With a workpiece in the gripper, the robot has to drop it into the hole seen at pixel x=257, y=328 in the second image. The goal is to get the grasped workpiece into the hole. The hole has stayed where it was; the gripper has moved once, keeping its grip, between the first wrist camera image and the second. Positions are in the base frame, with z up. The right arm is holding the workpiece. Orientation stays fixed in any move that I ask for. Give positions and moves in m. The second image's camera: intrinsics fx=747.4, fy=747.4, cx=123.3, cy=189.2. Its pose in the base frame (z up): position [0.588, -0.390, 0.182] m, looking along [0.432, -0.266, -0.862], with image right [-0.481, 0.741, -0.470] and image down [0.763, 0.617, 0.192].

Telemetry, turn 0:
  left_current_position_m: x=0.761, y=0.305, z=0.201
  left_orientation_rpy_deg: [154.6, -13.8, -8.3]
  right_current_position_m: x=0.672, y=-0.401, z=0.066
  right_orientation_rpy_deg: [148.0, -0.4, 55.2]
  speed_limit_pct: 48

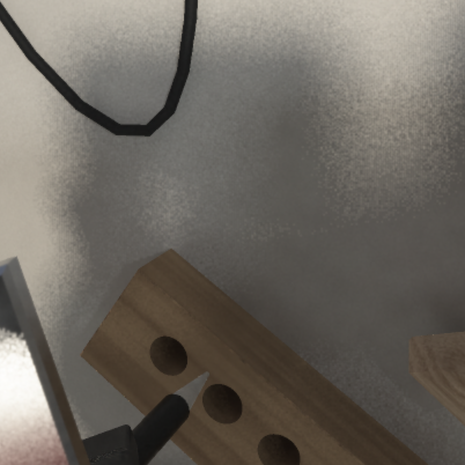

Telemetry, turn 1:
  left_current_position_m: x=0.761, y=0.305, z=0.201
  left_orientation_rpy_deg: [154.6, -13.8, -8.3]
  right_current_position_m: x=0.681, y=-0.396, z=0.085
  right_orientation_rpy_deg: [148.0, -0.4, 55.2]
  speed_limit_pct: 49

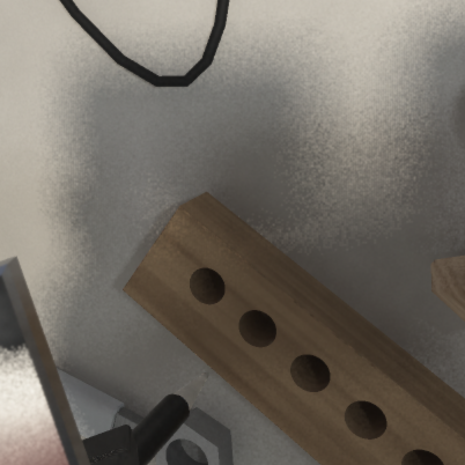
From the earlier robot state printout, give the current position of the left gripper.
x=0.761, y=0.305, z=0.201

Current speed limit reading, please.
49%

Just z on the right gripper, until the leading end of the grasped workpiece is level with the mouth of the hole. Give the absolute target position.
x=0.681, y=-0.396, z=0.063

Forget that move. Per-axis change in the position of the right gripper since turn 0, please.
x=0.009, y=0.005, z=0.019
